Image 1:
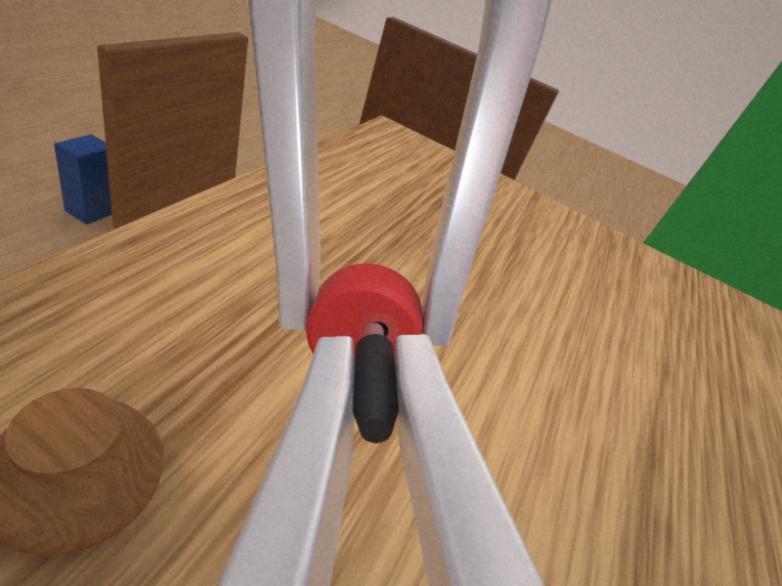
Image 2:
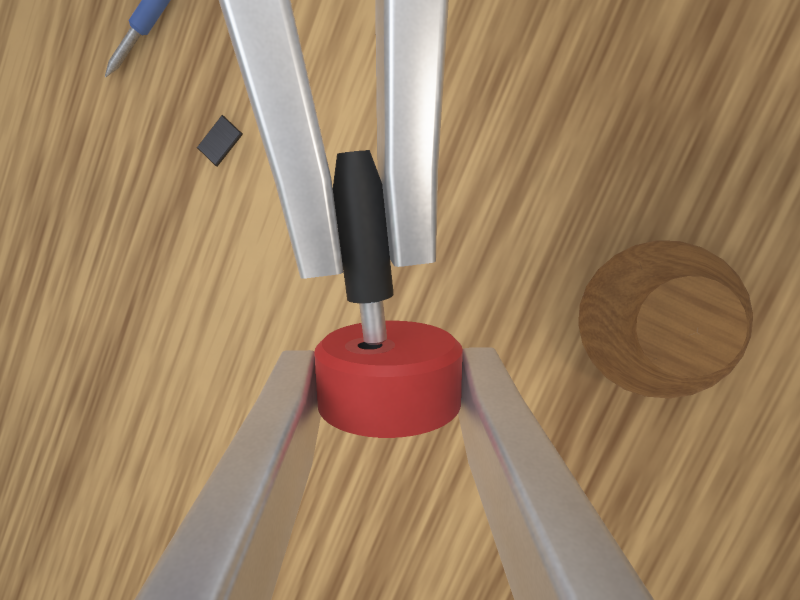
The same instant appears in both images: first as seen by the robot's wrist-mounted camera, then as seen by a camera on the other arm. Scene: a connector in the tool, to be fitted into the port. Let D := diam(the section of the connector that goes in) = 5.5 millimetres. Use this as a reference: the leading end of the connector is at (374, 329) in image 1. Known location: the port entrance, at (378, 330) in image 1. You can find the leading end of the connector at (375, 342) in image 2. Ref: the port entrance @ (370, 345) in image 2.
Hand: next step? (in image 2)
Tilt the connector's tail end 5° to the right, pivoting on its leading end. Shift the connector 0.13 cm to the left and 0.07 cm further from the camera. Then push it straight in.
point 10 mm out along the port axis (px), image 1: (376, 348)
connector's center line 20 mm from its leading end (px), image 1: (374, 369)
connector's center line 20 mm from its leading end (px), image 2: (365, 257)
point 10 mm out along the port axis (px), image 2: (369, 304)
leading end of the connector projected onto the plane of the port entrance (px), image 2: (375, 346)
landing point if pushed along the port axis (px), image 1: (374, 328)
